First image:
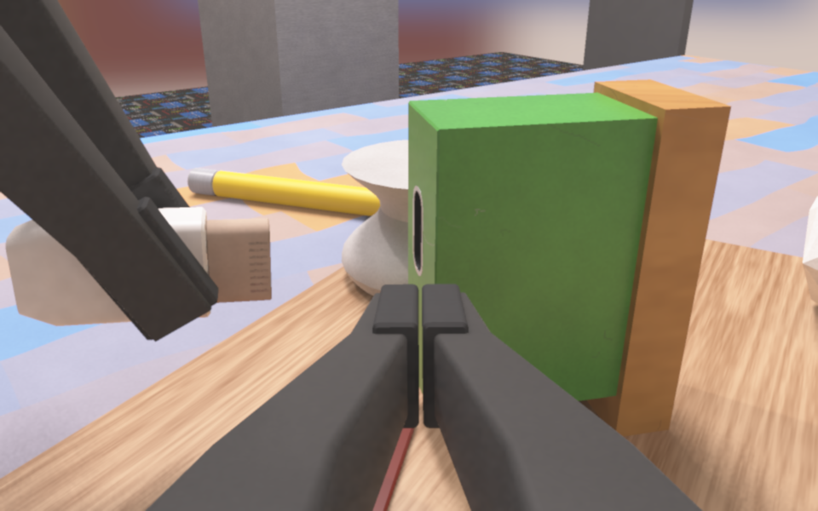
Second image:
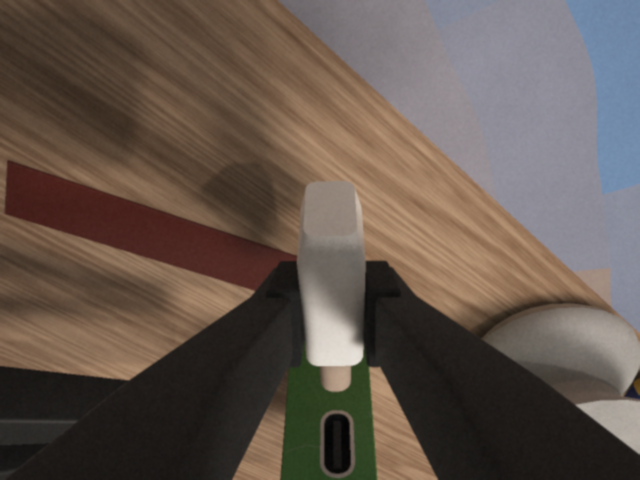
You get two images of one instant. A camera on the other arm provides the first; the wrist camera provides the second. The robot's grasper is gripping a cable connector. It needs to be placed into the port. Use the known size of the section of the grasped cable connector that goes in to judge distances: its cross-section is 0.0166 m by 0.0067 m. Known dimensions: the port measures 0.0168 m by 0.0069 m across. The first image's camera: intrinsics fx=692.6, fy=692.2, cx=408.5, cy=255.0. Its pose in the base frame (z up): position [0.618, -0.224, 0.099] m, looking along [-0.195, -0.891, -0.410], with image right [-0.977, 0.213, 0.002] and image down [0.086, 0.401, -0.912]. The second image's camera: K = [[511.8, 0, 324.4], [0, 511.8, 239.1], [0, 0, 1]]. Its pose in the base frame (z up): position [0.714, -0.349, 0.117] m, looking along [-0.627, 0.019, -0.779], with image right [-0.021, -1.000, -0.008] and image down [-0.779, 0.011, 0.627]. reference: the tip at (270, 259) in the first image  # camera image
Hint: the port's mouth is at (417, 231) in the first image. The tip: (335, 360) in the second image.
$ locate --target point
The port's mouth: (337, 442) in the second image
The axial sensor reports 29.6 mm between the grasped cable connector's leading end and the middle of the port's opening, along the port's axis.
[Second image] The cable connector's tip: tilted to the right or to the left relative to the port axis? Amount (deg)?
1 deg right

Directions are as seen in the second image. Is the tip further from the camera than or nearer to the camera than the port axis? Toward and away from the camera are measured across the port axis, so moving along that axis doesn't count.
Further

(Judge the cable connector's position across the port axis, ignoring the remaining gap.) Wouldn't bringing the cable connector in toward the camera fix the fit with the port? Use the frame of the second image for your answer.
Yes

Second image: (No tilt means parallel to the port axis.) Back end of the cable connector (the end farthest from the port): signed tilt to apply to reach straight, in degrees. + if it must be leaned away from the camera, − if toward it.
3°
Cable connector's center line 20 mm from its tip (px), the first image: (162, 264)
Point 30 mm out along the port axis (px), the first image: (266, 243)
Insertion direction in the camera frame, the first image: [0.98, -0.09, 0.20]
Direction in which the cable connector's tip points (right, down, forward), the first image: [0.97, -0.04, 0.23]
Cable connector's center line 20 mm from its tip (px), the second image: (333, 302)
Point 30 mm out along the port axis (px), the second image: (336, 370)
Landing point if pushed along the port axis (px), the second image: (336, 430)
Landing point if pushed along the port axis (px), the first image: (418, 247)

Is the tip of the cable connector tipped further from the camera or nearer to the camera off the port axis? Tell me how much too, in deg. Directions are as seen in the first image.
2 deg further

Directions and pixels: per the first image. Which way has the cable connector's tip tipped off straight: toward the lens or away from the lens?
Away from the lens, by 2°.
